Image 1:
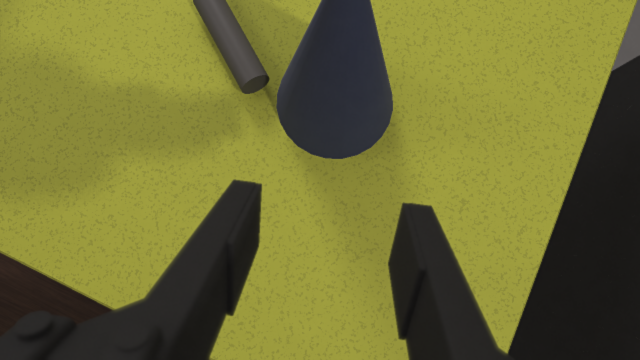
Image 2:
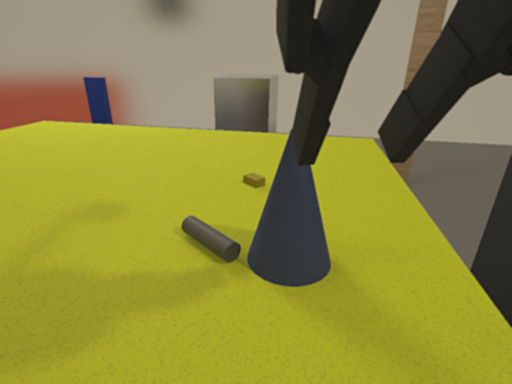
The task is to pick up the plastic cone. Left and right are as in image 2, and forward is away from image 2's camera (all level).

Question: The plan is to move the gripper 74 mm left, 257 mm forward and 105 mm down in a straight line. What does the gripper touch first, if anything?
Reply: The plastic cone
